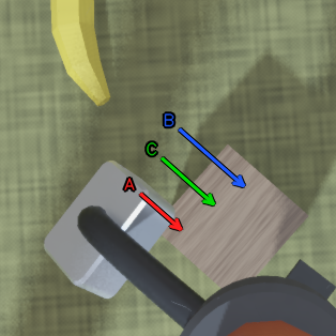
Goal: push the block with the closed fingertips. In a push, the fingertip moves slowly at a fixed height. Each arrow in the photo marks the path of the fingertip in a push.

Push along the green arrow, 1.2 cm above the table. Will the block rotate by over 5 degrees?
No.
